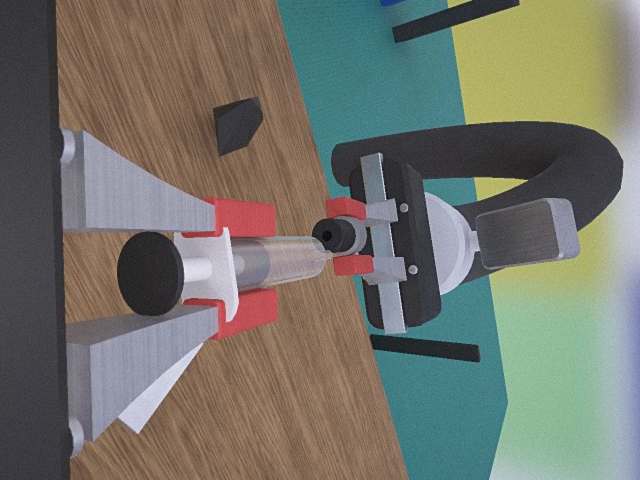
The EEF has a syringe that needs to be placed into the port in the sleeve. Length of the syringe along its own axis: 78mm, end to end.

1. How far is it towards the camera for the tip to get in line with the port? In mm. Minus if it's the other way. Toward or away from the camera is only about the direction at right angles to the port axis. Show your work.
Tip at (328, 254), port at (326, 235)
Gap along the axis ≈ 17.9 mm
Pushed straight in, it lands at (348, 252)
Its miss has a component of 20.6 px nearer to the camera
Scale that way ≈ 2.34 px/mm
Offset = 20.6 / 2.34 = 8.8 mm
=> -8.8
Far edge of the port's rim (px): (321, 236)
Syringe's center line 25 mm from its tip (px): (292, 258)
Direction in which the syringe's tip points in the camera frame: [0.44, -0.03, 0.90]
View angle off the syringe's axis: 26°
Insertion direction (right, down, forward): [0.44, -0.02, 0.90]
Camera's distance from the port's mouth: 16.9 cm
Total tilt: 0°
